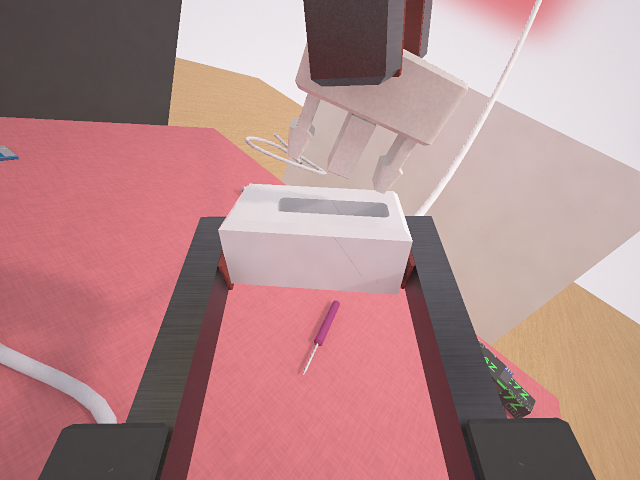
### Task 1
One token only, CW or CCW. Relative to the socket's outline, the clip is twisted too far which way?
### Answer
CCW
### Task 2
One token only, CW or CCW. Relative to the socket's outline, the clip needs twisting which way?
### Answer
CW
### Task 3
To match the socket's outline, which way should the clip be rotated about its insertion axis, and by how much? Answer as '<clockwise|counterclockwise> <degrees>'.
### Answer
clockwise 2
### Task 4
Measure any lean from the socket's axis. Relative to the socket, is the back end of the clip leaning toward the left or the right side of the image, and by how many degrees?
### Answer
Toward the right side, 21 degrees
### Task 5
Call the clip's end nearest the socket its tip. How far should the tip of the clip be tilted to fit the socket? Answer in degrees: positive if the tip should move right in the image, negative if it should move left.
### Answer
+21°
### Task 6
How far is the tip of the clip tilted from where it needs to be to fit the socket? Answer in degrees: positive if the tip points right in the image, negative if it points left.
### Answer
-21°
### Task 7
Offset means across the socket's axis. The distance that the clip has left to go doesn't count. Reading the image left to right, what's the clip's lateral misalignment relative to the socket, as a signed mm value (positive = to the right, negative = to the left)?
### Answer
+0.7 mm
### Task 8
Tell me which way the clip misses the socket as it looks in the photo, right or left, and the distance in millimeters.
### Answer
Right, 0.7 millimeters
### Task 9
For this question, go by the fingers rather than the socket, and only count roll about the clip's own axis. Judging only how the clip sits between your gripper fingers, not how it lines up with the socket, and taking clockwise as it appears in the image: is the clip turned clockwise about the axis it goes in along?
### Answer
No
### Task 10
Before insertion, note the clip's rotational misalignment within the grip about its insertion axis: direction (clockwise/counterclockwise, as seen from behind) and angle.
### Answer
Counterclockwise, 22°
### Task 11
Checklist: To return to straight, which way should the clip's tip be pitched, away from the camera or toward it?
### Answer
The tip should be pitched 3° toward the camera.
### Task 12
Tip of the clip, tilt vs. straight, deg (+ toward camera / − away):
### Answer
-3°
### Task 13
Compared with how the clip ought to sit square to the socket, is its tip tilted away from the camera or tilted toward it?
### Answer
Away from the camera
